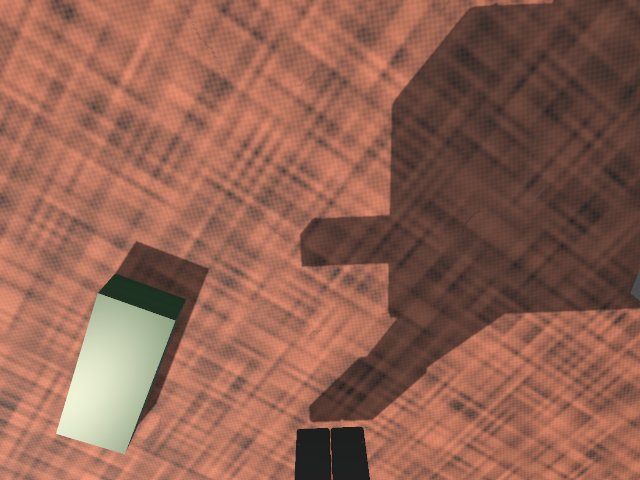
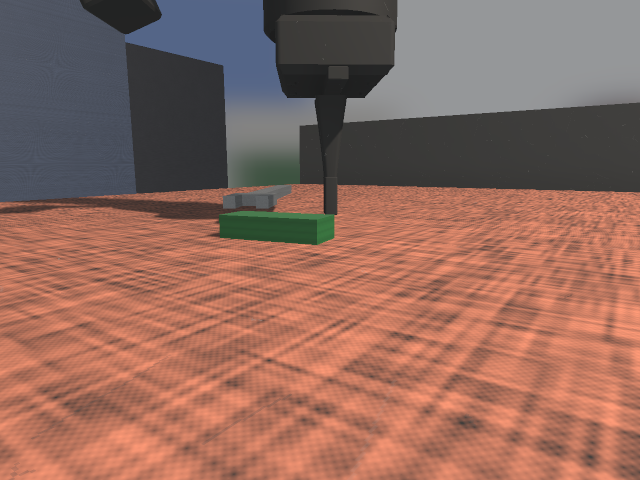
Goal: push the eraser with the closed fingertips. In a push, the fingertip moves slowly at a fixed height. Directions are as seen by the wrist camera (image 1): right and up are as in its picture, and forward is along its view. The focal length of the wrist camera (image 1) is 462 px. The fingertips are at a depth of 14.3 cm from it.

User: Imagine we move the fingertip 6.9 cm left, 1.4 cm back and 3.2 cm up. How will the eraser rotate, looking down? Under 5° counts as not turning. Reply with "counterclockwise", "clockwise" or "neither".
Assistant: counterclockwise

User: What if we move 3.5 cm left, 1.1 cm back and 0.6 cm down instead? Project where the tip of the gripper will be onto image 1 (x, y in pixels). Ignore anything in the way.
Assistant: (209, 473)

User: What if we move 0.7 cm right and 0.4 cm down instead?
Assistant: (352, 447)
